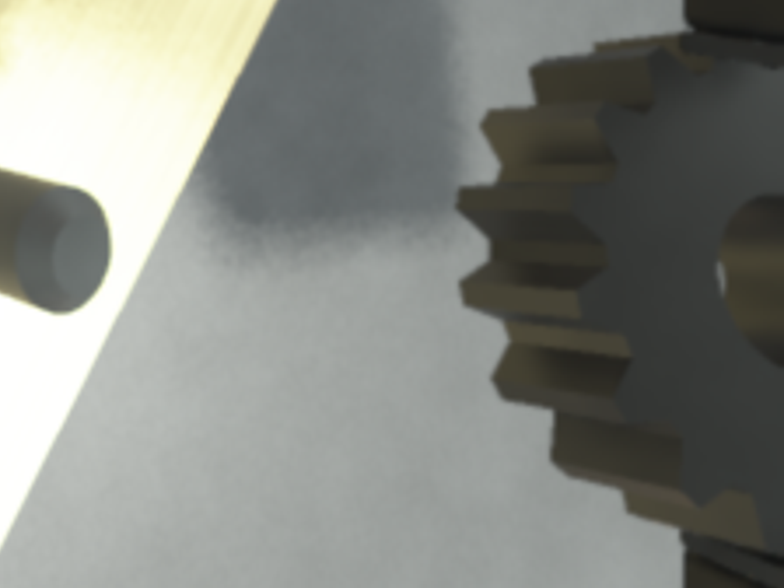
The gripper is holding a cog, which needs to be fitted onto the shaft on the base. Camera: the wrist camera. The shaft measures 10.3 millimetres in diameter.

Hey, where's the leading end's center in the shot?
(658, 273)
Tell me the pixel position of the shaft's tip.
(83, 255)
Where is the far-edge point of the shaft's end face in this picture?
(112, 262)
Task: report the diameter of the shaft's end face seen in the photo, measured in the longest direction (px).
83 px
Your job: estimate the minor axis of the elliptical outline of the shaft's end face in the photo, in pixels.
60 px
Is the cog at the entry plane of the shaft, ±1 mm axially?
No
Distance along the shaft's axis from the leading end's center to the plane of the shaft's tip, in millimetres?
28 mm
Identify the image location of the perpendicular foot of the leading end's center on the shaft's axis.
(425, 364)
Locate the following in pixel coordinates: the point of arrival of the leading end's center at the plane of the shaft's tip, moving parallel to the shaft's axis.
(300, 195)
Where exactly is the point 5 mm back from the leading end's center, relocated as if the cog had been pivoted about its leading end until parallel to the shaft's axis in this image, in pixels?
(741, 292)
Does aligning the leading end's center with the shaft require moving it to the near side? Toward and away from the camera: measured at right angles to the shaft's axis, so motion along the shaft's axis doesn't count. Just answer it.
Yes
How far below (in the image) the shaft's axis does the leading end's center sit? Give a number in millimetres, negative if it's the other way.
-9
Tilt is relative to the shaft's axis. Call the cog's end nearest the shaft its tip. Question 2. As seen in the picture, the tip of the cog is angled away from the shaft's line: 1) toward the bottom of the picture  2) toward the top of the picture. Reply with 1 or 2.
1
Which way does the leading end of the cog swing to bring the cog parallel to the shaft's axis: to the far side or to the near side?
Near side
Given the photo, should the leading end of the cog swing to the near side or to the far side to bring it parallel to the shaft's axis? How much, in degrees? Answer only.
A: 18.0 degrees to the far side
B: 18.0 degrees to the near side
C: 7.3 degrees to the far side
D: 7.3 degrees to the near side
B
